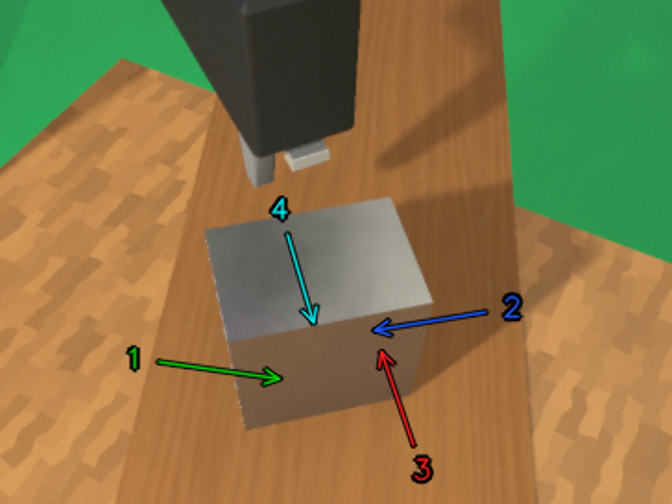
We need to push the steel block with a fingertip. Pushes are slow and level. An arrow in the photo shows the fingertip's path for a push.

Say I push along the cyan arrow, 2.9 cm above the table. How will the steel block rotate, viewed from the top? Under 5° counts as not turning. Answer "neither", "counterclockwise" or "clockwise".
neither
